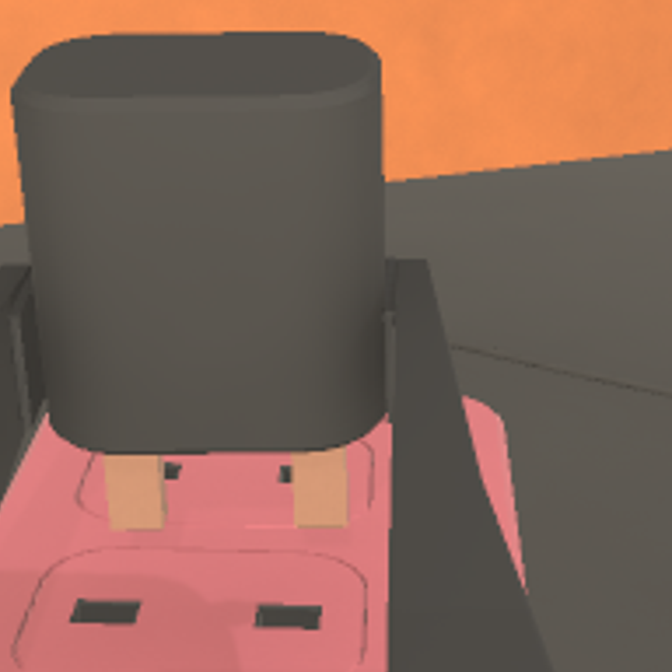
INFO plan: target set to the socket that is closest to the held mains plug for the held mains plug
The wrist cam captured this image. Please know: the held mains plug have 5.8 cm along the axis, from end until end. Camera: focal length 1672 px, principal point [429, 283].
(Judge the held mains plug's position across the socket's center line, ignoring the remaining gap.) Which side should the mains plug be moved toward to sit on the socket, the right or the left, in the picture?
left
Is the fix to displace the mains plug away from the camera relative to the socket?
No
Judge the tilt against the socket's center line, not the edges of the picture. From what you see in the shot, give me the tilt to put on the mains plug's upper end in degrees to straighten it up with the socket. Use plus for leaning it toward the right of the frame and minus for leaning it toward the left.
3.3°
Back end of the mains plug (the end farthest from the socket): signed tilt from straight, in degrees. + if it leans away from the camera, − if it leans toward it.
-5.1°
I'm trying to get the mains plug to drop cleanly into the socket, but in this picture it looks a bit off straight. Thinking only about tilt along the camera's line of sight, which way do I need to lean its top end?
Away from the camera
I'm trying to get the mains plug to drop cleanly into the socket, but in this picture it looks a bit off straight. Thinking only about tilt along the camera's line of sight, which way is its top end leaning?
Toward the camera
